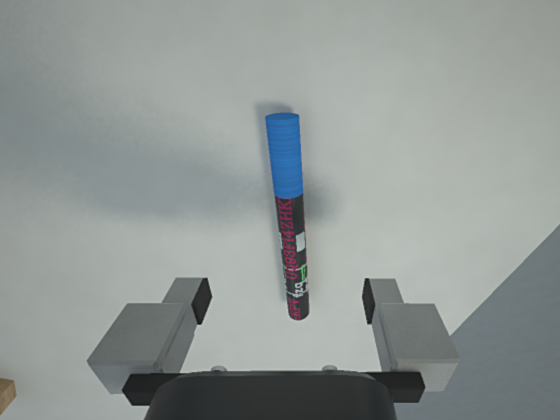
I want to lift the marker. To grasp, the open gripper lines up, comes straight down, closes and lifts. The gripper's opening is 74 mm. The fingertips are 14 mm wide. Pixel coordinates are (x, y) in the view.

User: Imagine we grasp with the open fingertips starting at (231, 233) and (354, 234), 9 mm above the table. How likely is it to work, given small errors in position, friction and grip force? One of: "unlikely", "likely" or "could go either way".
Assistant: could go either way
